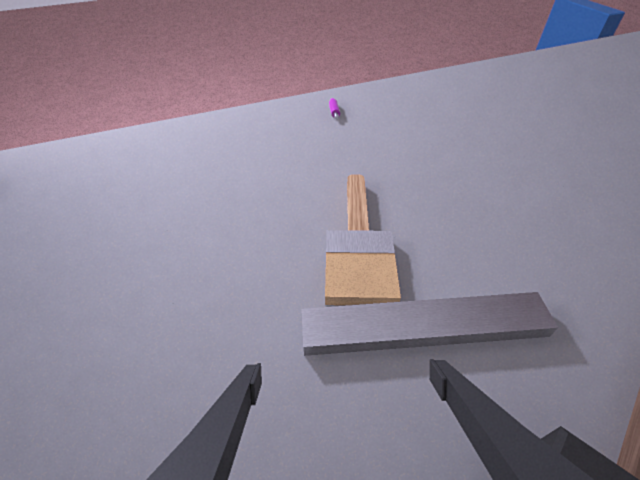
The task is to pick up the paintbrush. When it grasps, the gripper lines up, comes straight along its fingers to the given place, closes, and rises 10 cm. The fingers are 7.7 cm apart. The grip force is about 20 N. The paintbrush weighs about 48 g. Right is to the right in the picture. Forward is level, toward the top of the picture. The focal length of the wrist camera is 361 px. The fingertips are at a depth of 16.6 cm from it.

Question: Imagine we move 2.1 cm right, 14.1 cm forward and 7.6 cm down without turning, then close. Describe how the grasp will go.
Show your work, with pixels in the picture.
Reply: Open fingertips: (314, 249) and (402, 247)
Their height above the table: 0.9 cm
Way in: clear.
The fingers overlap it by 1.0 cm from their tips.
Width at the pads: 5.8 cm
Once gripped, the pads press on it head-on.
Weight: about 48 g
Center of mass: (359, 243)
The pads can hold that.
Answer: It's held firmly, and lifts cleanly.

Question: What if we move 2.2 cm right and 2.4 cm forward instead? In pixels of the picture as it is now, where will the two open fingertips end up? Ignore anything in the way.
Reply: (310, 326) and (462, 322)

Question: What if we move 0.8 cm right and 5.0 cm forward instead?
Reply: (286, 284) and (425, 281)

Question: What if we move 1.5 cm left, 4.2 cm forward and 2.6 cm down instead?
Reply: (250, 321) and (380, 318)

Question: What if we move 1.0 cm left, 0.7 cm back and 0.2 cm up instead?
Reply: (236, 386) and (409, 382)

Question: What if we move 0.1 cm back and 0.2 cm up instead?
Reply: (261, 373) and (430, 369)

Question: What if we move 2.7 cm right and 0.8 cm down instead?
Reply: (319, 379) and (481, 375)

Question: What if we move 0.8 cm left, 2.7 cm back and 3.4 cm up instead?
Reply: (217, 412) and (443, 406)
